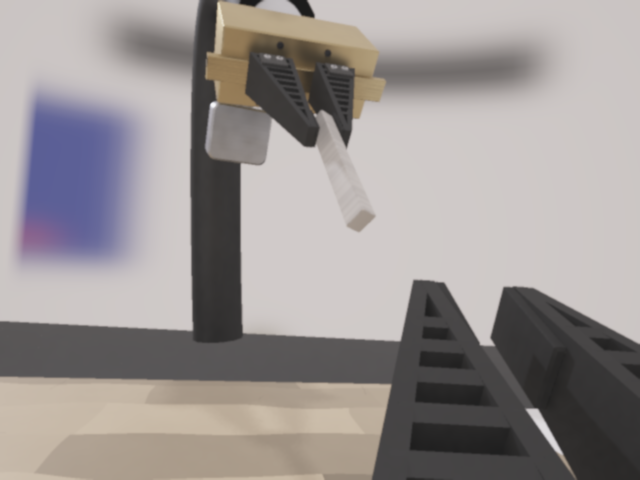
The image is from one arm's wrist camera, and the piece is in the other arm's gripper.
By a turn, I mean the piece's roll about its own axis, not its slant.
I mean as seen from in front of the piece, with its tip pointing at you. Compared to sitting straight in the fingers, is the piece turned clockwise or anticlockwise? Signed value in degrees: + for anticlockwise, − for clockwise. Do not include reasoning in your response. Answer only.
-26
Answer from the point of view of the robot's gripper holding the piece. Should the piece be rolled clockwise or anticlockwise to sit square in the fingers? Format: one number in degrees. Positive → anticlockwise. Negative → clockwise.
-26
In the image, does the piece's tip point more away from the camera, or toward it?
toward
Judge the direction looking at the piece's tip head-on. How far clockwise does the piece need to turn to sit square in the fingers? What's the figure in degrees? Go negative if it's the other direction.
-26
